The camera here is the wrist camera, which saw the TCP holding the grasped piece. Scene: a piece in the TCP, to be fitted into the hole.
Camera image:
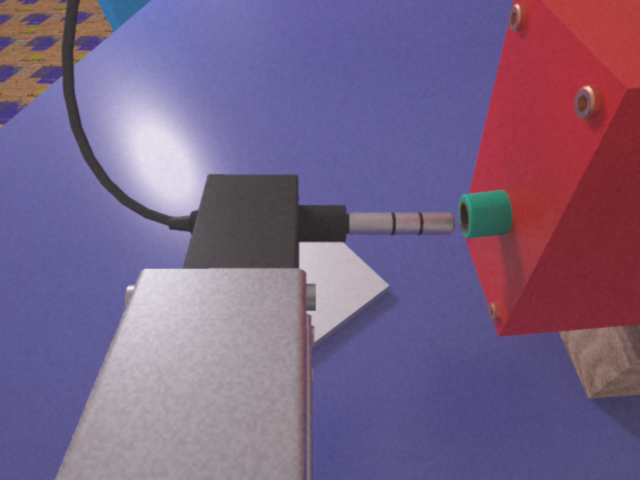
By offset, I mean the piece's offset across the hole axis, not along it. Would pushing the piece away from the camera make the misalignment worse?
Yes

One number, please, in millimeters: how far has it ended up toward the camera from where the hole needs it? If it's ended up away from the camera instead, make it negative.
-6.3 mm

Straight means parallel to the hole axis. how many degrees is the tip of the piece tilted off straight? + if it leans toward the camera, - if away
-6.4°

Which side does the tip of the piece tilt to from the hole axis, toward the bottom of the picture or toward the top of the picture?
down

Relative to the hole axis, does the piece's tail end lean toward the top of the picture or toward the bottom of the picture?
up
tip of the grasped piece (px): [452, 223]
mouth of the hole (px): [464, 216]
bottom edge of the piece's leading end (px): [452, 231]
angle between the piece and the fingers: 90.0°
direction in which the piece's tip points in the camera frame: [1.00, 0.00, 0.04]
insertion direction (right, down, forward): [0.99, -0.11, -0.08]
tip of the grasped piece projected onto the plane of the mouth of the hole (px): [458, 223]
